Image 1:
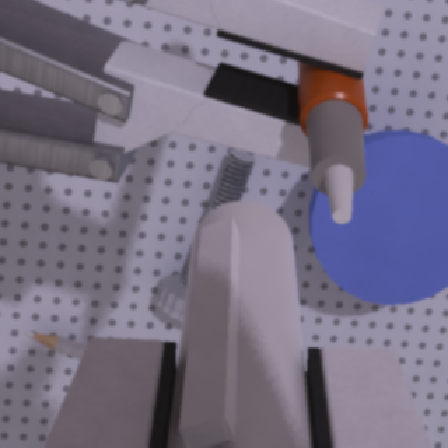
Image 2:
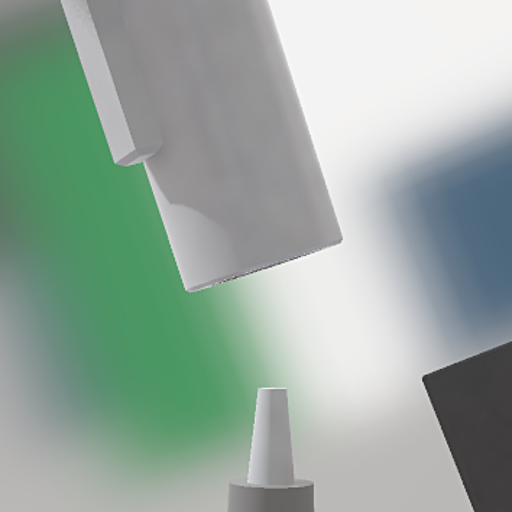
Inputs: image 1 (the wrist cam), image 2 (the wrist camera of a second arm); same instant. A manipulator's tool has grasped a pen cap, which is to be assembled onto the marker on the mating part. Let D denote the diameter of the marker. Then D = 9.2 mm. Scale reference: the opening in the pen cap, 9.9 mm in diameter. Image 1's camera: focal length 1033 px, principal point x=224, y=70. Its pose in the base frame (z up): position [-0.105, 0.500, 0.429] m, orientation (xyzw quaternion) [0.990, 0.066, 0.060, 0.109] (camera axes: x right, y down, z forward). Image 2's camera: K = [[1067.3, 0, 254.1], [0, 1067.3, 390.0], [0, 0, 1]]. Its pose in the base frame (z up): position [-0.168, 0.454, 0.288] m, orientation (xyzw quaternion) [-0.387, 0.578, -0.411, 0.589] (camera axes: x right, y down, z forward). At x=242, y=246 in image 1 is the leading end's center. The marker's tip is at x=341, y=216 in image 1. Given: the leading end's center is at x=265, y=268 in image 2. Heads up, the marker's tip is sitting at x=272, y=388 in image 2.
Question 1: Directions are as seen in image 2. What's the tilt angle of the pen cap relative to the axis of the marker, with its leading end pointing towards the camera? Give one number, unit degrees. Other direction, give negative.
-3.0
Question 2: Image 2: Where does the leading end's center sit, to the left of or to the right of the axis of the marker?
left
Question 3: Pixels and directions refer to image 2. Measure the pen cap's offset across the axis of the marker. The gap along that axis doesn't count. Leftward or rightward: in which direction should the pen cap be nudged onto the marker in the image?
Rightward
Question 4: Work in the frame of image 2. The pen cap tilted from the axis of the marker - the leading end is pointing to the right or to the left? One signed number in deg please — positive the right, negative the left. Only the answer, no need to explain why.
18.8
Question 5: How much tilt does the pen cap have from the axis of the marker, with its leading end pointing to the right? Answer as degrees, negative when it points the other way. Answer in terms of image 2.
18.8
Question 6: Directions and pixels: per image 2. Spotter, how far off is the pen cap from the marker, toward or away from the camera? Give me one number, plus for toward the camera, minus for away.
+15 mm
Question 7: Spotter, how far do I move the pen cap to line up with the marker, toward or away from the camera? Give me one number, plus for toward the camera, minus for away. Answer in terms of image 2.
-15 mm
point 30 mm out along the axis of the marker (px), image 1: x=355, y=384
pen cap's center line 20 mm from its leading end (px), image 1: x=241, y=320
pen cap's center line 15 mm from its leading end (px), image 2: x=208, y=90
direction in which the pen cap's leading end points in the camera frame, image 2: [0.31, 0.95, 0.09]
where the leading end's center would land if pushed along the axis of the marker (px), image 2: x=263, y=396
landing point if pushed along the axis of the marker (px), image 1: x=244, y=195
